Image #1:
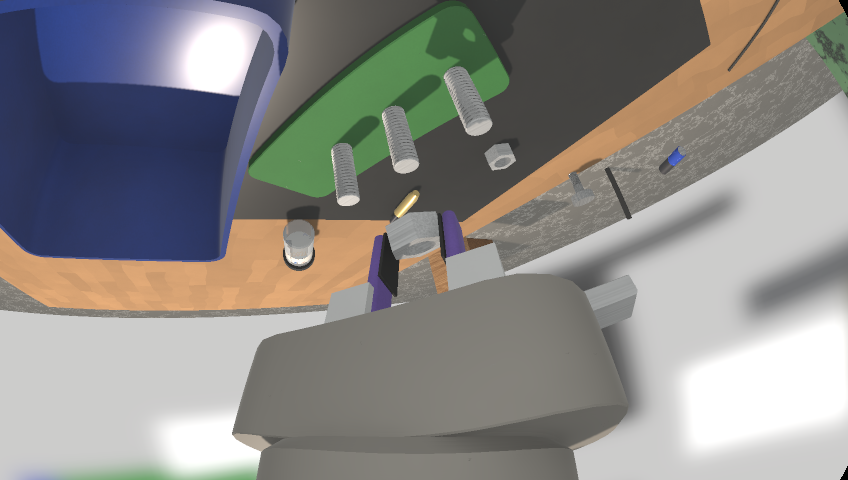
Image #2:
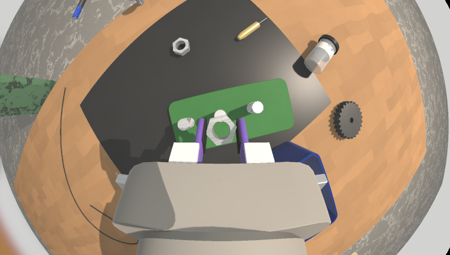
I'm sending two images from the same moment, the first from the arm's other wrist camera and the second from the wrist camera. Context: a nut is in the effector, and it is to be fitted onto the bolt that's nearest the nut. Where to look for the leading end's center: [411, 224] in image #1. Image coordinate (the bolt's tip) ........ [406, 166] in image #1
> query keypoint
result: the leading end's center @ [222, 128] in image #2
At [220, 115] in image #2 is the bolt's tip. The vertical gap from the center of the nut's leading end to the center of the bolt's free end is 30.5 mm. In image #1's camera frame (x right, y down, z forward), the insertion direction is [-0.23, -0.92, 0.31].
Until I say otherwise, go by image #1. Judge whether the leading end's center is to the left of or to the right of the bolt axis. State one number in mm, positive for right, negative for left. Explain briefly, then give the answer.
Leading end at [411, 224], bolt at [406, 166]
Gap along the axis ≈ 30.5 mm
Pushed straight on, it lands at [395, 158]
Its miss has a component of 9.0 px left
Scale that way ≈ 2.31 px/mm
Offset = 9.0 / 2.31 = 3.9 mm
Answer: -3.9

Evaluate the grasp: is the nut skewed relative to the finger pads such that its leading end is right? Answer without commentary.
no

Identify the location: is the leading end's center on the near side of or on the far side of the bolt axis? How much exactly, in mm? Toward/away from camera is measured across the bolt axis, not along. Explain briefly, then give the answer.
Leading end at [411, 224], bolt at [406, 166]
Gap along the axis ≈ 30.5 mm
Pushed straight on, it lands at [395, 158]
Its miss has a component of 10.3 px to the near side
Scale that way ≈ 1.24 px/mm
Offset = 10.3 / 1.24 = 8.3 mm
Answer: near side, 8.3 mm

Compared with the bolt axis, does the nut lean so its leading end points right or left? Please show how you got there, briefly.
Leading end at [411, 224]
10 mm back along its center line: [419, 247]
If it were straight, that would be at [417, 248]
The difference has a component of 1.7 px right
At about 2.71 px/mm, that's 1.7 / 2.71 = 0.6 mm
Its tail end leans asin(0.6 / 10) = 3° that way, so its leading end points left
Answer: left
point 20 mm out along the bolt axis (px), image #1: [417, 206]
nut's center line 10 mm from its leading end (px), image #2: [221, 130]
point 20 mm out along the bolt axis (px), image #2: [220, 116]
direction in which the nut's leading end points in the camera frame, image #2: [0.07, -0.10, 0.99]
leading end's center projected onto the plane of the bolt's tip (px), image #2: [221, 125]

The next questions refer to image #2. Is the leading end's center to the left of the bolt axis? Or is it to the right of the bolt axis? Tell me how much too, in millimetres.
right, 1.6 mm

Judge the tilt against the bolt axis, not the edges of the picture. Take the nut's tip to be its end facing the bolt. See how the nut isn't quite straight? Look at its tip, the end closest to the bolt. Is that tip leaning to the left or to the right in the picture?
Right

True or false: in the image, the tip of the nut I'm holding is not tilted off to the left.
True
